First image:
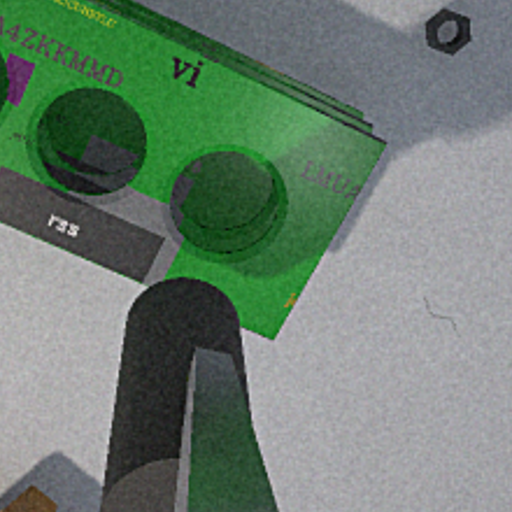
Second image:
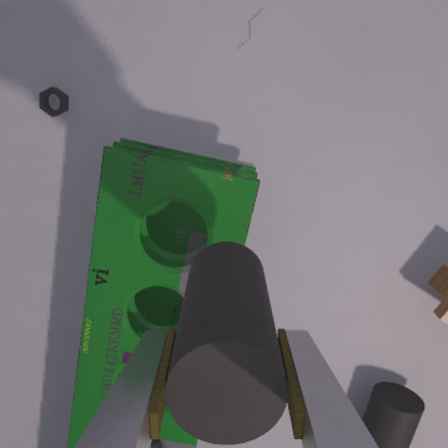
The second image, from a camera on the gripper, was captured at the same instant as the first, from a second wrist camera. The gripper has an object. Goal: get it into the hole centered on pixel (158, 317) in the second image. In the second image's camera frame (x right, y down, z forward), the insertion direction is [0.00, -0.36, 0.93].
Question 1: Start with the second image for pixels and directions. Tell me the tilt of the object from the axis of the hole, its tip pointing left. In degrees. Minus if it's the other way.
0
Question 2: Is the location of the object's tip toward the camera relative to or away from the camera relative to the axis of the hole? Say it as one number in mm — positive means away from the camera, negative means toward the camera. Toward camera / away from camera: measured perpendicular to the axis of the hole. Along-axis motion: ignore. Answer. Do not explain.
-32.4
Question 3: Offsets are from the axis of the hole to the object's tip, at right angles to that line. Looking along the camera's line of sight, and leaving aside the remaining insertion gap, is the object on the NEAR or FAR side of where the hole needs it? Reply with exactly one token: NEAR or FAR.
NEAR
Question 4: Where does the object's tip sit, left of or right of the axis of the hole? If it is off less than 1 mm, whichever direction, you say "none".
right
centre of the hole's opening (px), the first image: (90, 144)
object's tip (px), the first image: (182, 329)
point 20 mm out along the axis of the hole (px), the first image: (81, 170)
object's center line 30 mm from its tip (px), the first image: (182, 407)
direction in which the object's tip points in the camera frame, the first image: [0.00, -0.36, 0.93]
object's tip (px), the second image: (226, 277)
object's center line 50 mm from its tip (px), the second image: (226, 361)
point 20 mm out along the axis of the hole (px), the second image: (150, 342)
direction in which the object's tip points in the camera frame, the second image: [0.00, -0.36, 0.93]
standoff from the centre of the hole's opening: 27.8 mm
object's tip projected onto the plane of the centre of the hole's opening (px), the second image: (226, 250)
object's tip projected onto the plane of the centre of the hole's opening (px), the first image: (183, 276)
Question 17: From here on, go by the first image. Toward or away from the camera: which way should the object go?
Toward the camera
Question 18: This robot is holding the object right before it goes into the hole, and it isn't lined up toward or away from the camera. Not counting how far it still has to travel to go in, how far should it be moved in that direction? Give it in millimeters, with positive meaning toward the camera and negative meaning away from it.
+28.9 mm
